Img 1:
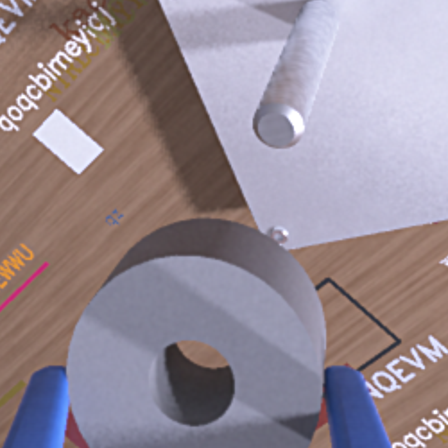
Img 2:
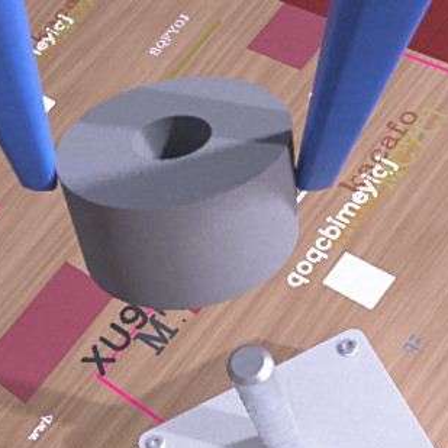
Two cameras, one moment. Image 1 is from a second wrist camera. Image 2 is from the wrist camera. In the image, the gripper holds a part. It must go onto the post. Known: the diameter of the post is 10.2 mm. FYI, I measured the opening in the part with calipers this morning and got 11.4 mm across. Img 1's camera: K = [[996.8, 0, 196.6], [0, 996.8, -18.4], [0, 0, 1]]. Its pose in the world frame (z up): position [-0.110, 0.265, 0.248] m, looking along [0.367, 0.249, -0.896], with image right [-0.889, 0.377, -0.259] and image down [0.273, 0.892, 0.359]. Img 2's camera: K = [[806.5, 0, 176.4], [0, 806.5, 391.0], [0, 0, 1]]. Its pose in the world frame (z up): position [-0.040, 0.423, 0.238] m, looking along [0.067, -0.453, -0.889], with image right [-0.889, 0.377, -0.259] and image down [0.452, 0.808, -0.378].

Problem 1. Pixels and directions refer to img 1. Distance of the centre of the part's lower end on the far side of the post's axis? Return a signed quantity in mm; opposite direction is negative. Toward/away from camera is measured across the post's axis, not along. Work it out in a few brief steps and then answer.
Img 1: leading end at (211, 329), post at (276, 129)
Img 2: leading end at (190, 237), post at (248, 362)
Let g be the gap along the axis, d the offset away from img 1's camera, and s the offset to the right in img 1
s ≈ 1.5 mm
In img 1 it looks 30.7 mm out along the axis: 0.52 g + 0.85 d - 0.01 s = 30.7
In img 2 it looks 21.3 mm out along the axis: 0.45 g - 0.73 d - 0.52 s = 21.3
Solving: g = 54.0 mm, d = 3.1 mm
Answer: +3.1
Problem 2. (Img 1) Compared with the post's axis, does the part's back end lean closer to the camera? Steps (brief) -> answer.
Leading end at (211, 329)
10 mm back along its center line: (200, 358)
If it were straight, that would be at (193, 378)
The difference has a component of 18.2 px closer to the camera
At about 5.46 px/mm, that's 18.2 / 5.46 = 3.3 mm
Its back end leans asin(3.3 / 10) = 19° that way, so its leading end points farther from the camera
Answer: yes
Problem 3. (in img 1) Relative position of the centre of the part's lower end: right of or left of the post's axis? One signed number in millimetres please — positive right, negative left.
+1.5
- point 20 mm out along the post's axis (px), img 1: (255, 185)
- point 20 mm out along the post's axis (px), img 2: (229, 320)
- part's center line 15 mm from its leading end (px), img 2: (174, 153)
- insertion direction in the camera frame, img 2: [0.26, 0.38, 0.89]
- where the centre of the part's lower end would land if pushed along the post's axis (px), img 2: (251, 375)
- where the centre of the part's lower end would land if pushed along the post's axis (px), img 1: (279, 144)
